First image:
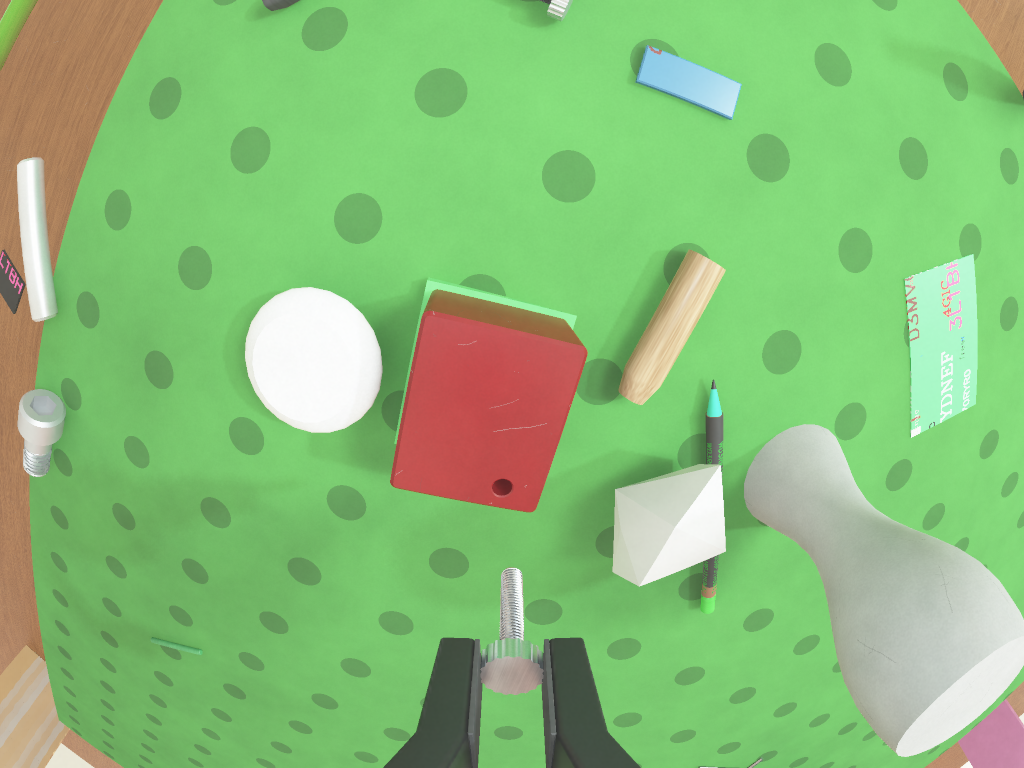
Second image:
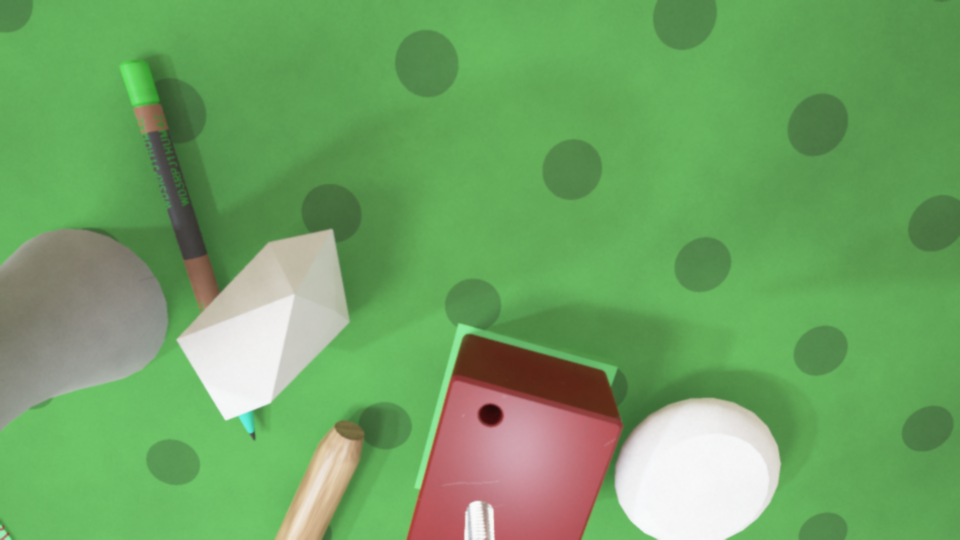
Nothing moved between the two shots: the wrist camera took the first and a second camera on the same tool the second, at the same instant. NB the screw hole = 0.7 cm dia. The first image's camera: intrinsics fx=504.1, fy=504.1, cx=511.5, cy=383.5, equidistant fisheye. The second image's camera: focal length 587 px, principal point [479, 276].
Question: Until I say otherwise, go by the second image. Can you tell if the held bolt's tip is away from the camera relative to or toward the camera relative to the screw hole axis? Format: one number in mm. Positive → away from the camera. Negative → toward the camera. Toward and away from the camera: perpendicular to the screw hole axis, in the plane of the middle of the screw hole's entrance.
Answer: 0.0
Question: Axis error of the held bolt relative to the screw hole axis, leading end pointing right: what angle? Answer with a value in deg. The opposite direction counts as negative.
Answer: -5
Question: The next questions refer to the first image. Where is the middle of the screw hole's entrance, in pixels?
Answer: [502, 488]
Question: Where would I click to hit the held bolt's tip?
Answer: [511, 574]
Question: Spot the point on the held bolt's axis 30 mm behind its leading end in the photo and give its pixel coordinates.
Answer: [511, 655]
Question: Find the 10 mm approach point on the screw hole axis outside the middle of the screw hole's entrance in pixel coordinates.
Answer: [504, 504]
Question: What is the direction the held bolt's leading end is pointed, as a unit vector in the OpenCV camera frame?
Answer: [0.00, -0.31, 0.95]
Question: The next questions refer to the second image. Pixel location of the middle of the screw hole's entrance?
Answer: [490, 415]
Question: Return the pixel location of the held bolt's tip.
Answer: [479, 511]
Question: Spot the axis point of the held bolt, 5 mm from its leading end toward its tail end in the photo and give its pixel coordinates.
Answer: [479, 526]
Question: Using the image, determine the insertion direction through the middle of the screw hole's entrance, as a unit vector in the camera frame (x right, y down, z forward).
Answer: [0.08, -0.25, 0.96]
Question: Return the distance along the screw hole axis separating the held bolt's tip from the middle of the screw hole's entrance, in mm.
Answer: 44.6 mm
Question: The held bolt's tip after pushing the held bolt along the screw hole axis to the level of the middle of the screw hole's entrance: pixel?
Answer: [490, 415]
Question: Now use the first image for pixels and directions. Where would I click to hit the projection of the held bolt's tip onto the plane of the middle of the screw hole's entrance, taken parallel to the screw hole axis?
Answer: [502, 488]
